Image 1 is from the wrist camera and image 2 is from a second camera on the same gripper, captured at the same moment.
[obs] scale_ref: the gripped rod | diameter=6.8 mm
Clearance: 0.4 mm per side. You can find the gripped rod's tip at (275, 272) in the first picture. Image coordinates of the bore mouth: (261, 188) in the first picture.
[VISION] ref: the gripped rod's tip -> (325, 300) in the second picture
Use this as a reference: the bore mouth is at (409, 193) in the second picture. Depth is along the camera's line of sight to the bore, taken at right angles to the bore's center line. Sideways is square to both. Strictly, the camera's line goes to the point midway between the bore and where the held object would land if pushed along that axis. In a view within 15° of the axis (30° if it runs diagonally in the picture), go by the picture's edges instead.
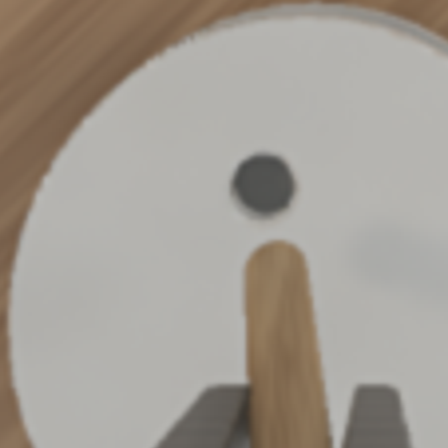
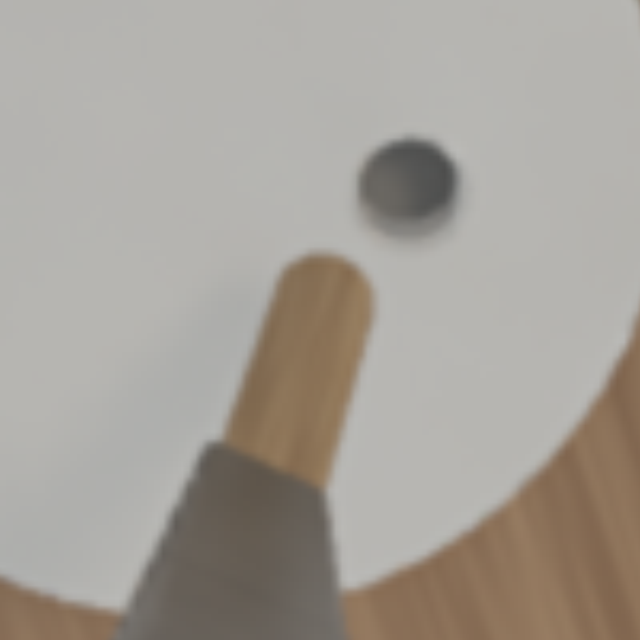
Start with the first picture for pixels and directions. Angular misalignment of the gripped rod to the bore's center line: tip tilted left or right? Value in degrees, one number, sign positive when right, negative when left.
-11
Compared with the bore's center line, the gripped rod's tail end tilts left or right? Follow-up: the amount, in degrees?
11° right
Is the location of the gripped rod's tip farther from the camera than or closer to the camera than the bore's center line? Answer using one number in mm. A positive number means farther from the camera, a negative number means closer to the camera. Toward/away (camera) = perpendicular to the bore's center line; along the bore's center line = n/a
3
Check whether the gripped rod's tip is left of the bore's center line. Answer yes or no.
no
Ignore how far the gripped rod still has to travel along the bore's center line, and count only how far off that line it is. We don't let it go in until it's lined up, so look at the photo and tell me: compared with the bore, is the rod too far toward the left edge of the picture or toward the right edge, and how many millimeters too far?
Toward the right edge, 5 mm
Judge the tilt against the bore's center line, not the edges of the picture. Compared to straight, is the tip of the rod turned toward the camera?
Yes
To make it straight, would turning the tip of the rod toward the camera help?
No
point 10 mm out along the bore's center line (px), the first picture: (249, 212)
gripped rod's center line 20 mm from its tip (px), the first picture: (284, 366)
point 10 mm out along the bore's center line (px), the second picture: (414, 254)
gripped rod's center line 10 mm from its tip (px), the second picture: (296, 391)
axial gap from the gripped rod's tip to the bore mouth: 14 mm
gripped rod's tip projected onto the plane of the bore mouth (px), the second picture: (325, 209)
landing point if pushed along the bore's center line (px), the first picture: (290, 234)
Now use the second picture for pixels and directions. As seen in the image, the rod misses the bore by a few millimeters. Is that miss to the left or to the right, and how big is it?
To the left, 6 mm
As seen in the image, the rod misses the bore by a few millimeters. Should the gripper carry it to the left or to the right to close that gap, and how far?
To the right, 6 mm
